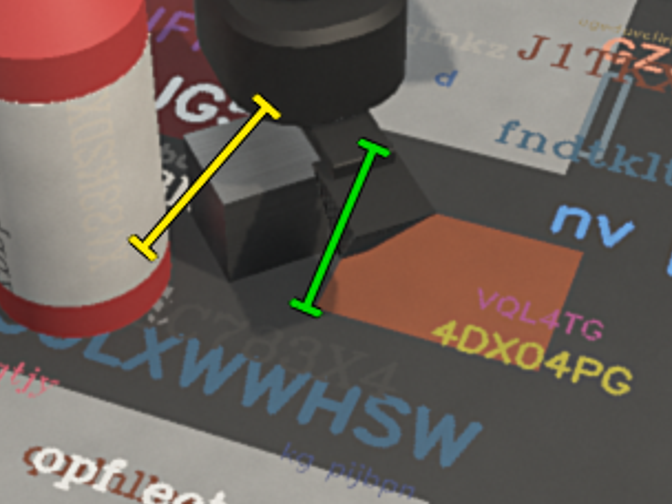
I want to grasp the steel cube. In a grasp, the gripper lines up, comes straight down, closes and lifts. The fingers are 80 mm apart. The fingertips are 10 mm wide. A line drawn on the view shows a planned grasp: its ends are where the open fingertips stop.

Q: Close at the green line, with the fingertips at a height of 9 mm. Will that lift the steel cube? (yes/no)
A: no
